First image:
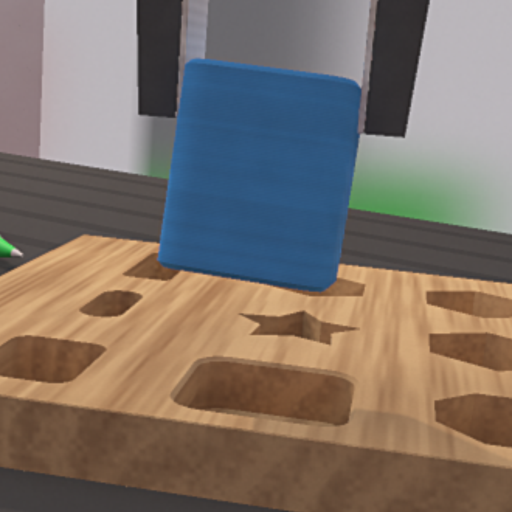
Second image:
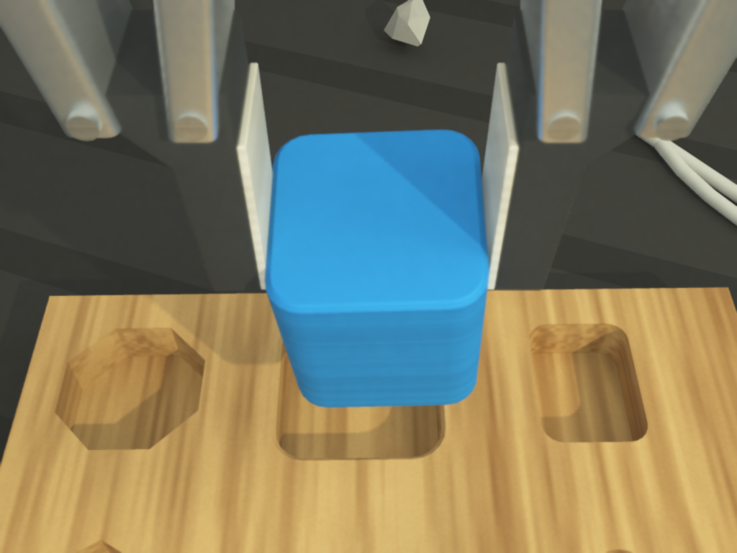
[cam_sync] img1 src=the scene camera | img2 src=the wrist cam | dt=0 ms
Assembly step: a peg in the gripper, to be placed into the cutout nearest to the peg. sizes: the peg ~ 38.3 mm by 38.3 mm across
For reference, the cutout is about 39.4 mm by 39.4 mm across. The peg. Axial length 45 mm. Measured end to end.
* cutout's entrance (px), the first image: (268, 388)
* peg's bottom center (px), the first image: (250, 275)
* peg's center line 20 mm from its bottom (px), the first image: (263, 189)
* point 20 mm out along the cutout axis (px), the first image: (276, 306)
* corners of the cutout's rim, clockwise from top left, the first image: (203, 354), (356, 374), (346, 428), (167, 403)
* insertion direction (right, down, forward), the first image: [-0.08, 0.96, 0.25]
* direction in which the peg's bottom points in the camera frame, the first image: [-0.15, 0.98, 0.11]
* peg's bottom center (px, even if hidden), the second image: (386, 326)
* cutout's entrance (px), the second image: (358, 382)
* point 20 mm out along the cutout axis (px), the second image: (356, 336)
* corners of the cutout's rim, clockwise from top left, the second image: (283, 318), (434, 316), (443, 454), (273, 457)
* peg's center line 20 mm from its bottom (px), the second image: (382, 282)
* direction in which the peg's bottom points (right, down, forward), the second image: [0.05, 0.51, 0.86]
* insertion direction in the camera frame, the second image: [0.01, 0.63, 0.78]
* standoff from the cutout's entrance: 26.1 mm
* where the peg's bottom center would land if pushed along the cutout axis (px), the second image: (386, 388)
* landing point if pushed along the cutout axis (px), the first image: (240, 382)
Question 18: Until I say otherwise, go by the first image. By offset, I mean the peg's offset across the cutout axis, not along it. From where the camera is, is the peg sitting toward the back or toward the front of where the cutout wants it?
back
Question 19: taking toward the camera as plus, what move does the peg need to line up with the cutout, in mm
+2.5 mm
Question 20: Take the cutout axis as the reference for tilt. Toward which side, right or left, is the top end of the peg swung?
right
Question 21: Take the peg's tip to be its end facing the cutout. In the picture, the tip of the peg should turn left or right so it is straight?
right
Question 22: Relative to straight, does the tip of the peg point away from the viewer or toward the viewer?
toward
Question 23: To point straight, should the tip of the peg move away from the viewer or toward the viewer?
away
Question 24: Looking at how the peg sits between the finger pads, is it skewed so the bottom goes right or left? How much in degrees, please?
left, 3 deg
